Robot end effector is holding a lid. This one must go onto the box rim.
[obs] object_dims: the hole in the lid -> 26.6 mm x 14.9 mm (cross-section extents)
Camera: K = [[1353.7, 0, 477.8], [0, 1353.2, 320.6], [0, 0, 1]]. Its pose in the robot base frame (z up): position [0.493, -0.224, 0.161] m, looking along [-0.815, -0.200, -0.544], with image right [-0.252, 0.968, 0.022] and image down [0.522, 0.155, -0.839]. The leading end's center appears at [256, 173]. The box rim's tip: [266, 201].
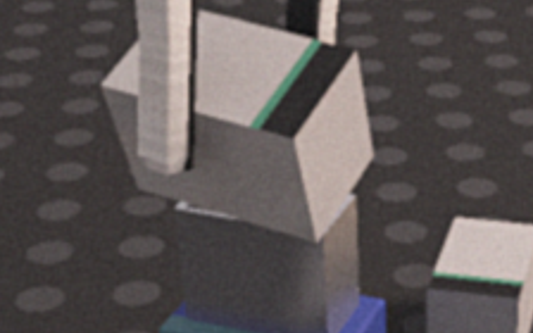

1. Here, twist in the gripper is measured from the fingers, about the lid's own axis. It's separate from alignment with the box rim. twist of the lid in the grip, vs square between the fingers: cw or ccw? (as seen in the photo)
ccw
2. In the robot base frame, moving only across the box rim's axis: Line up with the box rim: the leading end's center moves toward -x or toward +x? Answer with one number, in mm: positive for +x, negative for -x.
-8.9
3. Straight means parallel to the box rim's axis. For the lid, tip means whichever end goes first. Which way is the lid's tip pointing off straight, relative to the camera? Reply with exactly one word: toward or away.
away
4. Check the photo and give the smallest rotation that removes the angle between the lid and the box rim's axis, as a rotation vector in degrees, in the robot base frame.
[1, -20, 0]
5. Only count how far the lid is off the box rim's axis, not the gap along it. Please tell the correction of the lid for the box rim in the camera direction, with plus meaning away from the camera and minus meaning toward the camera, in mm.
+9.2 mm
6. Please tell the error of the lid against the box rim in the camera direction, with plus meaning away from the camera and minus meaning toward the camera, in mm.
-9.2 mm
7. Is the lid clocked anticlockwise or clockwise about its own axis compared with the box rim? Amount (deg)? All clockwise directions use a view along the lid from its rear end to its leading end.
6.5 degrees clockwise
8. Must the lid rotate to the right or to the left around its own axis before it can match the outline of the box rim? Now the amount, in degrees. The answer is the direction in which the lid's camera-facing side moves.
6.5 degrees right
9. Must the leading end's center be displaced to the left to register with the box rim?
No
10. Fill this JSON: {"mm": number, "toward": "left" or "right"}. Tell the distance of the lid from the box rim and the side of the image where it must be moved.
{"mm": 1.1, "toward": "right"}
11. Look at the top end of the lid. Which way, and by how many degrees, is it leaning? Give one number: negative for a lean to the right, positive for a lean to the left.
+7.3°
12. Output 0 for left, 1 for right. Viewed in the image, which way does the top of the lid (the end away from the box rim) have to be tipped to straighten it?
1
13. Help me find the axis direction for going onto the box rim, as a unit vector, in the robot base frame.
[0.00, 0.00, -1.00]
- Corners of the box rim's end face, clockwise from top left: [174, 208], [213, 171], [355, 195], [323, 234]
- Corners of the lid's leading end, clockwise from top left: [201, 109], [373, 157], [317, 244], [139, 189]
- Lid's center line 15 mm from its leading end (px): [237, 99]
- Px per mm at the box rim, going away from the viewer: 2.9
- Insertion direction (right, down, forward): [-0.02, 0.84, 0.54]
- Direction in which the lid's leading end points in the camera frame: [0.05, 0.61, 0.79]
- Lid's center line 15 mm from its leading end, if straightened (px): [249, 79]
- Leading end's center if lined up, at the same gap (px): [262, 146]
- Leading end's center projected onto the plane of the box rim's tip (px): [260, 230]
